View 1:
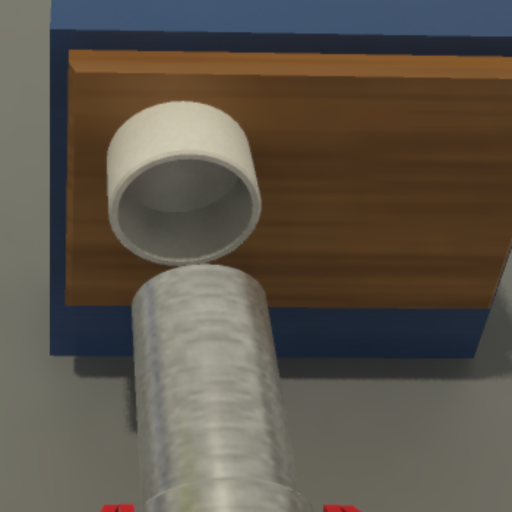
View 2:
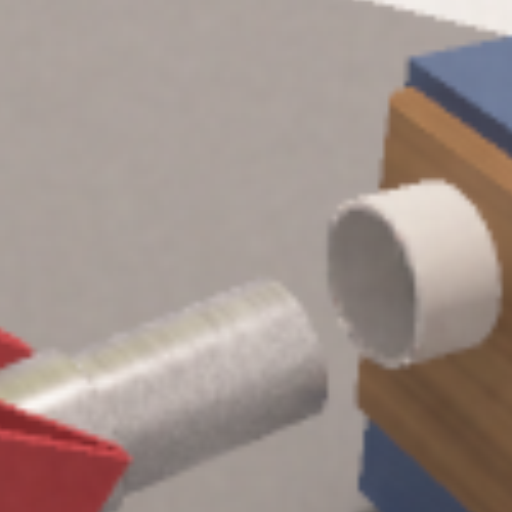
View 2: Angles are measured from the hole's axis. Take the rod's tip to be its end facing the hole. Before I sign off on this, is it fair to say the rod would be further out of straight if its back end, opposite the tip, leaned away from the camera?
Yes
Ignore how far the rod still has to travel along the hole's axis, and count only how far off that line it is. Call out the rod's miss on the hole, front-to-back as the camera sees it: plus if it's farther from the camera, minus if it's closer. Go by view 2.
+2 mm
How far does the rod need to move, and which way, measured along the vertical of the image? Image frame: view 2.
5 mm toward the top
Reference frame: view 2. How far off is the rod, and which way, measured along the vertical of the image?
5 mm toward the bottom
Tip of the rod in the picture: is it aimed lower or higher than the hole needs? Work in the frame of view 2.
higher
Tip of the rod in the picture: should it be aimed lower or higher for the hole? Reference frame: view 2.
lower
